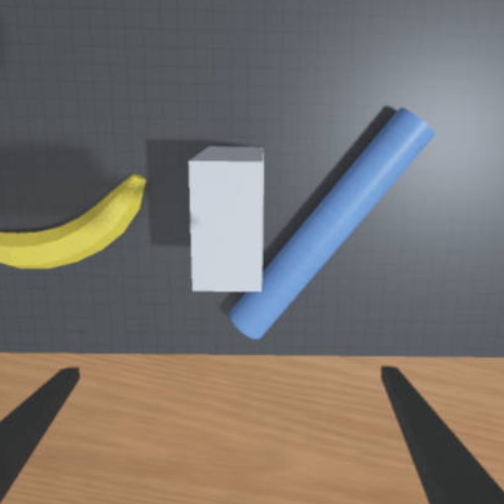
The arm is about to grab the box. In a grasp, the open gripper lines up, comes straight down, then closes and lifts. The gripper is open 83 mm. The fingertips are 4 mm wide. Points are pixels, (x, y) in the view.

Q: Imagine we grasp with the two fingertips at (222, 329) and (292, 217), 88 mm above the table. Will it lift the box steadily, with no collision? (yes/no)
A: no
